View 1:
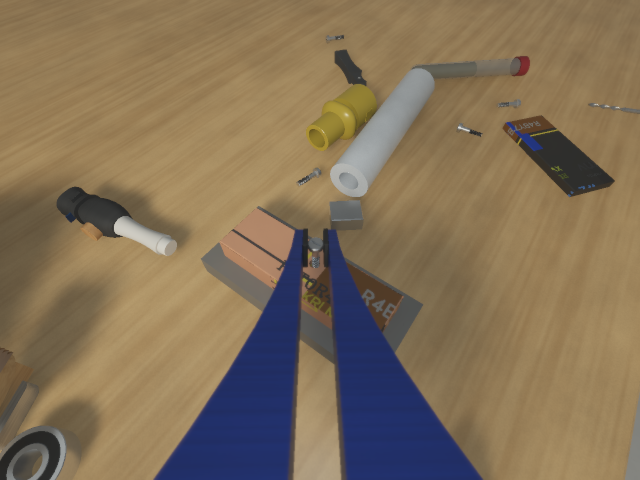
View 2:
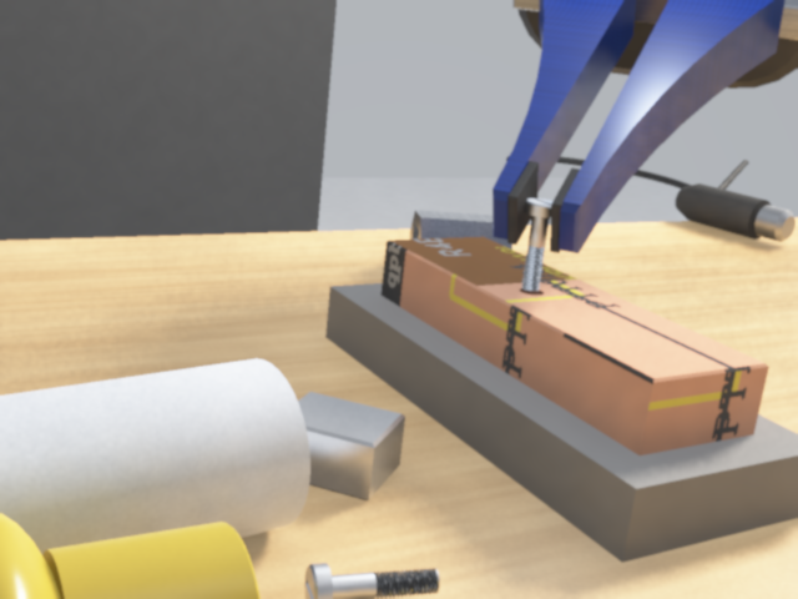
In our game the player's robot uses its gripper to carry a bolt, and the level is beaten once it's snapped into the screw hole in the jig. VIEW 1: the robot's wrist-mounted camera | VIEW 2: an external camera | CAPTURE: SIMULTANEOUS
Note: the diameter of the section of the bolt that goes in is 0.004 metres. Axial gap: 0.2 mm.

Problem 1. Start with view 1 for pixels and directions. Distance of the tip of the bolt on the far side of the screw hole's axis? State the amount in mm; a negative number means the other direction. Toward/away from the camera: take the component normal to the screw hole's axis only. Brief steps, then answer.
View 1: lower end at (315, 265), screw hole at (314, 263)
View 2: lower end at (530, 289), screw hole at (531, 291)
Let g be the gap along the axis, d the offset away from view 1's camera, and s the offset to the right in view 1
s ≈ 0.7 mm
In view 1 it looks -0.8 mm out along the axis: 0.52 g + 0.86 d = -0.8
In view 2 it looks 0.5 mm out along the axis: 0.96 g - 0.26 d + 0.06 s = 0.5
Solving: g = 0.2 mm, d = -1.0 mm
=> -1.0
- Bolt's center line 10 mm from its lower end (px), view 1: (315, 254)
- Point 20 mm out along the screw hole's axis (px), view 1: (314, 241)
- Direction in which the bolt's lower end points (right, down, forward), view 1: [-0.01, 0.58, 0.81]
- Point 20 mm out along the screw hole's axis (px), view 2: (544, 202)
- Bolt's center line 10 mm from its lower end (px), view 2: (536, 245)
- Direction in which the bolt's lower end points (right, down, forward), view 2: [-0.10, 0.95, 0.29]
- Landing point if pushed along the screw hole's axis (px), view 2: (530, 289)
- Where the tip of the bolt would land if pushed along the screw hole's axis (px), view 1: (315, 265)
